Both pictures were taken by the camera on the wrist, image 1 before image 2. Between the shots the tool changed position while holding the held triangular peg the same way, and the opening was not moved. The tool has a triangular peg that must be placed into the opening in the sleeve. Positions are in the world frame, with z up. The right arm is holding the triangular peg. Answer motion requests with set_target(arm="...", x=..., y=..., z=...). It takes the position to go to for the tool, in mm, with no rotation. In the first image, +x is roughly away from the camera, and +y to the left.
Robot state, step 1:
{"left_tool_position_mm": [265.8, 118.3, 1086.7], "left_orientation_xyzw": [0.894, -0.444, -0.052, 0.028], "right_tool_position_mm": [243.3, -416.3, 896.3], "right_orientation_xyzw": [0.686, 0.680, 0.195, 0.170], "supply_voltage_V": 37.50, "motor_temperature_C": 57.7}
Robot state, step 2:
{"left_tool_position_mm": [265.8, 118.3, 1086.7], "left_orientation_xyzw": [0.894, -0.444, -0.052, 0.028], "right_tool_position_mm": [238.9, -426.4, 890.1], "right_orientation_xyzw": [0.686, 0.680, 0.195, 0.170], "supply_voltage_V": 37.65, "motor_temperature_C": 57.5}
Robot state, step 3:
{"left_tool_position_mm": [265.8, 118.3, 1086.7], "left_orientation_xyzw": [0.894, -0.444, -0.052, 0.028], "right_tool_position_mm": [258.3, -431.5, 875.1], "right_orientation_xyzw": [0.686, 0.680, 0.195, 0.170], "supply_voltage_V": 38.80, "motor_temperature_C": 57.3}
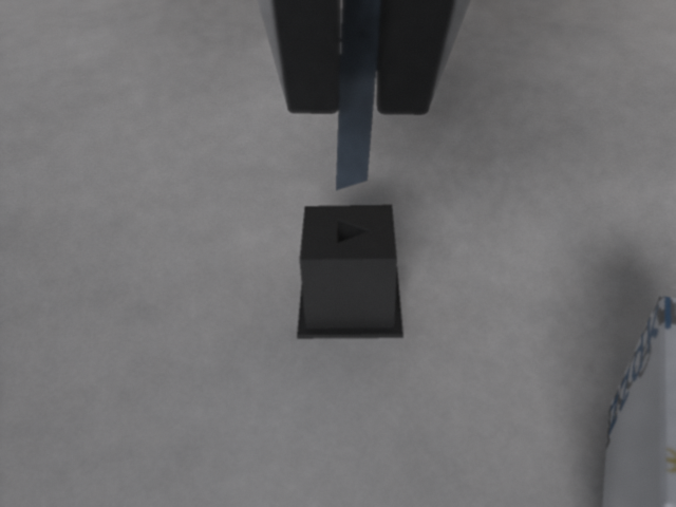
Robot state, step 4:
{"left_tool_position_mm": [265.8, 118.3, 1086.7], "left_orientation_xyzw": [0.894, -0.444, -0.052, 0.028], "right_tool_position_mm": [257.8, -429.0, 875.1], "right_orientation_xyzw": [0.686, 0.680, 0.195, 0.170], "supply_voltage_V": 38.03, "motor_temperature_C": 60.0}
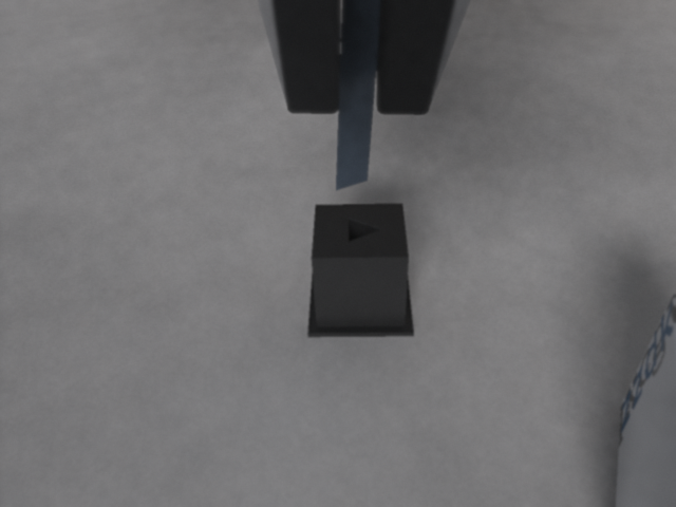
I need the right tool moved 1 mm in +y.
set_target(arm="right", x=257.8, y=-428.0, z=875.1)
